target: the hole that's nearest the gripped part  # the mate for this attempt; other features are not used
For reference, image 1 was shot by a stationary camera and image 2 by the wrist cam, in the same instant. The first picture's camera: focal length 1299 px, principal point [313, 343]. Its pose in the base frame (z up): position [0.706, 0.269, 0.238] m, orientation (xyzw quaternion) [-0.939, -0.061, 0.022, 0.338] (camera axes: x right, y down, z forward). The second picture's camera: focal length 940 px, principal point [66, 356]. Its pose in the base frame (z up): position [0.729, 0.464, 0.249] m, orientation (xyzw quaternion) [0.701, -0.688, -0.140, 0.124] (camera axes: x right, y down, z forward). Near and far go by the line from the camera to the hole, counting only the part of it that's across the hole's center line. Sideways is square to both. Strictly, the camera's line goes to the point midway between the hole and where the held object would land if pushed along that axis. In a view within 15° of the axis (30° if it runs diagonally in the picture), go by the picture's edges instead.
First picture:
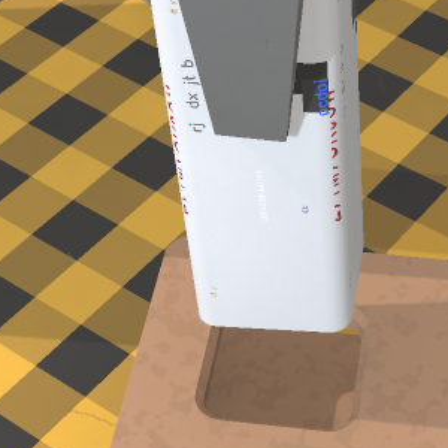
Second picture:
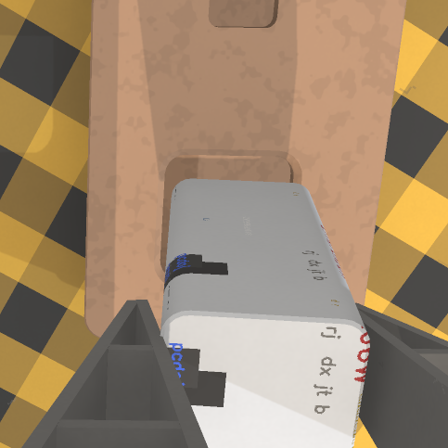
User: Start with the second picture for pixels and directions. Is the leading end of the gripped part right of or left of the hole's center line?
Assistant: Left
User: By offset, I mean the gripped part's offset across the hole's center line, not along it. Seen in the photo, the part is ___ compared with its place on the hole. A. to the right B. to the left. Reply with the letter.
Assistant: B
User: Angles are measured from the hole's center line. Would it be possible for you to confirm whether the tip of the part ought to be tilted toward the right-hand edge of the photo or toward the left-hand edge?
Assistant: It ought to be tilted toward the left-hand edge.
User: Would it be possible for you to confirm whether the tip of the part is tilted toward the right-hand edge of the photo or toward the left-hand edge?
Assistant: It is tilted toward the right-hand edge.
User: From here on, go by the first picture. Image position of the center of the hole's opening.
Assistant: [284, 360]
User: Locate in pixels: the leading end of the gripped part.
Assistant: [283, 279]
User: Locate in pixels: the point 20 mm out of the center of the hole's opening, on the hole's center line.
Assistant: [282, 294]
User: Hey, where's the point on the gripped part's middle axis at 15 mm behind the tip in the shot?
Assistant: [277, 217]
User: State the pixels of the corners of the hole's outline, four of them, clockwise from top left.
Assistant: [225, 299], [364, 313], [348, 427], [199, 411]
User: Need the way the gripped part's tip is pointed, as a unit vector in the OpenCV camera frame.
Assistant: [0.05, 0.71, 0.70]
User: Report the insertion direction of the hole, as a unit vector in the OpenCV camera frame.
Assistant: [0.00, 0.64, 0.77]
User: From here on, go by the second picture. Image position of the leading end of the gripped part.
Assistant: [236, 246]
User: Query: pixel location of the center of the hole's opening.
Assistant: [226, 220]
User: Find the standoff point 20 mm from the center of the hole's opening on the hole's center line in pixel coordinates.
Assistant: [239, 242]
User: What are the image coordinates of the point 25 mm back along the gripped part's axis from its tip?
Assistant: [241, 289]
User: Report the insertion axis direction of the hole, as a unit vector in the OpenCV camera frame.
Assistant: [0.03, -0.37, 0.93]
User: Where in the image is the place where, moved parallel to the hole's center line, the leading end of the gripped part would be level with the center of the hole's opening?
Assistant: [222, 220]
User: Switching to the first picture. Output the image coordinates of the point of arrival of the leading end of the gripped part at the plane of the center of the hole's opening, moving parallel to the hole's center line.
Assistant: [285, 356]
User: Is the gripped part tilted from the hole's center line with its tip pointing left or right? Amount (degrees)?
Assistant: 3 deg right
